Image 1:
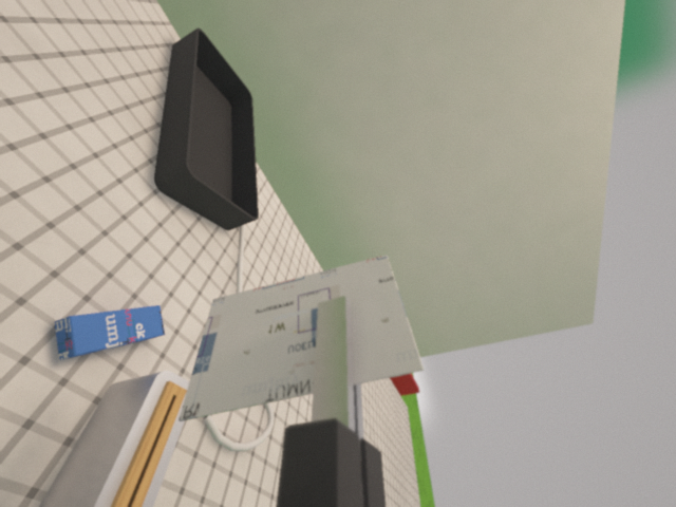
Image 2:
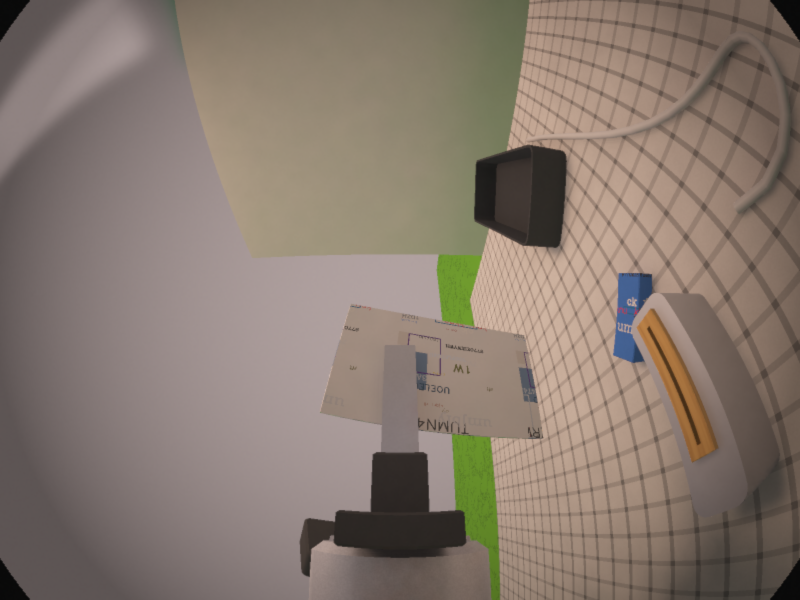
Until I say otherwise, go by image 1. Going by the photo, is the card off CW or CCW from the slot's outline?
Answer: It's off 2° CCW.

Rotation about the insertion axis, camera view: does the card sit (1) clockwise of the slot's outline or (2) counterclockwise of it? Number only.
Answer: 2

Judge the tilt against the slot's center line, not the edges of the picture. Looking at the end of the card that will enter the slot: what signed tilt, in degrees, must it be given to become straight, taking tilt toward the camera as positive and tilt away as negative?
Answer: -11°

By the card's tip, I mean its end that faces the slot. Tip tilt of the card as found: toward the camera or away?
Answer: As found, the tip is tilted 11° toward the camera.

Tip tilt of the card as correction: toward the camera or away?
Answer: As correction, the tip should be tilted 11° away from the camera.

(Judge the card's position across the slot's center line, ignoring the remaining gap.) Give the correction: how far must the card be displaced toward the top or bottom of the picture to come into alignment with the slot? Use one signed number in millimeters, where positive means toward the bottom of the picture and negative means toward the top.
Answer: +38 mm

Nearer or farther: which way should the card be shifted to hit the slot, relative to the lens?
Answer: Farther

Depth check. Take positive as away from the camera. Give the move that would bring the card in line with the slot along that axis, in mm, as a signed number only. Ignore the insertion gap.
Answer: +18
